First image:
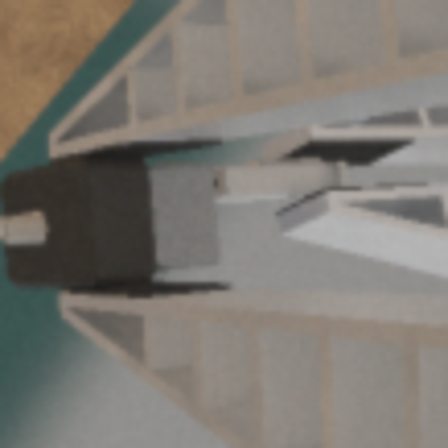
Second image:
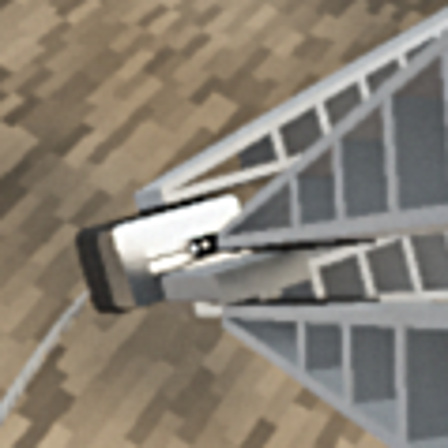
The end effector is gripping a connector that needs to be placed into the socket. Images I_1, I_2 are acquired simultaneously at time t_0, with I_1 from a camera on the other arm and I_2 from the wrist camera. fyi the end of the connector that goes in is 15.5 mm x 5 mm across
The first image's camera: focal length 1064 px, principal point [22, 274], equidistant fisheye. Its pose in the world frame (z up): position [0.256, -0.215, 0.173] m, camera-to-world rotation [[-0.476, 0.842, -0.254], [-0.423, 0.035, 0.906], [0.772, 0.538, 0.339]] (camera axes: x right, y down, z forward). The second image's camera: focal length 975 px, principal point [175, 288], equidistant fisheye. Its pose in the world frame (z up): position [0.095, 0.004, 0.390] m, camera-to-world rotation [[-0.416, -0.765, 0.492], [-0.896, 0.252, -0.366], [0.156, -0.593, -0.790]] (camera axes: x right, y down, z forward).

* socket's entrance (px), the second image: [186, 251]
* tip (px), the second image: [200, 278]
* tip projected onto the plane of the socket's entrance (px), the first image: [162, 188]
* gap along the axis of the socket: 7.2 mm
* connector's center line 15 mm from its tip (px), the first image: [267, 183]
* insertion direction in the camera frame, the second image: [-0.38, 0.01, 0.93]
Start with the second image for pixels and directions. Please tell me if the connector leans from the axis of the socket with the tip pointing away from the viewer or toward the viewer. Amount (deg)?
0 degrees
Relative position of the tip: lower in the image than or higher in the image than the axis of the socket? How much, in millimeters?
lower, 5.3 mm
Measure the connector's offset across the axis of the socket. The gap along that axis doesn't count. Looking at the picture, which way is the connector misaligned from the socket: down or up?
Down
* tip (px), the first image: [198, 186]
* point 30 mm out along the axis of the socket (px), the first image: [308, 209]
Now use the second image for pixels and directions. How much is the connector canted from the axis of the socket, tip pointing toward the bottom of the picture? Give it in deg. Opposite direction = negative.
0
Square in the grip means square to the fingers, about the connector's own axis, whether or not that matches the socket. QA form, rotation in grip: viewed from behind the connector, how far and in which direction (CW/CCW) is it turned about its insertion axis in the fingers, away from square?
13° CCW
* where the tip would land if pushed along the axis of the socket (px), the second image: [185, 279]
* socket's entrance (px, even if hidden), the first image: [170, 218]
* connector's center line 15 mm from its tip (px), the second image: [234, 276]
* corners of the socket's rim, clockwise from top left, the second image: [146, 249], [218, 228], [225, 254], [153, 275]
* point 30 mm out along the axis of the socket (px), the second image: [256, 243]
